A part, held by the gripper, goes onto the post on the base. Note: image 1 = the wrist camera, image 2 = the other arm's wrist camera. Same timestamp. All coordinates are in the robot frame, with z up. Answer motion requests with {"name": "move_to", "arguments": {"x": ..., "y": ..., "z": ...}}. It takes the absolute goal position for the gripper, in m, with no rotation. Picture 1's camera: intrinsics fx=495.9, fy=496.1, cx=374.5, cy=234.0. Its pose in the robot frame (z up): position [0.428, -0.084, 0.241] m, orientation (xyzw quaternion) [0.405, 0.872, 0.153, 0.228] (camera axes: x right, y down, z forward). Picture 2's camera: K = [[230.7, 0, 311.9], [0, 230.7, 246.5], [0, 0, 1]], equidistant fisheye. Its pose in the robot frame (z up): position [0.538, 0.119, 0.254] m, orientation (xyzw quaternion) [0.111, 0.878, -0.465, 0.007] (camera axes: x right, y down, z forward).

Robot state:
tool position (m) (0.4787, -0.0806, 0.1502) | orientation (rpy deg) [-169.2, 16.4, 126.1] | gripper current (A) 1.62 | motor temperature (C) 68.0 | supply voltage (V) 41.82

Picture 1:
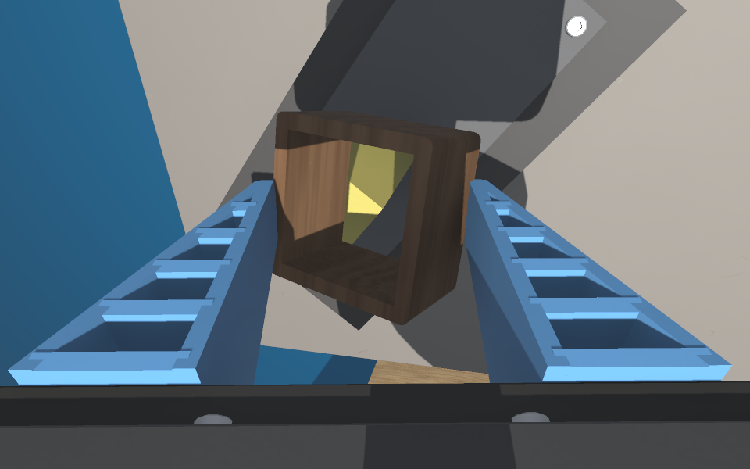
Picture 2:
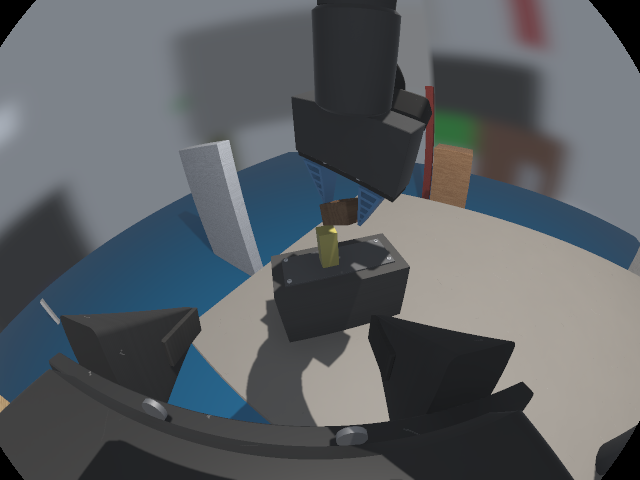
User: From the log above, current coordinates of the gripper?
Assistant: (0.4787, -0.0806, 0.1502)
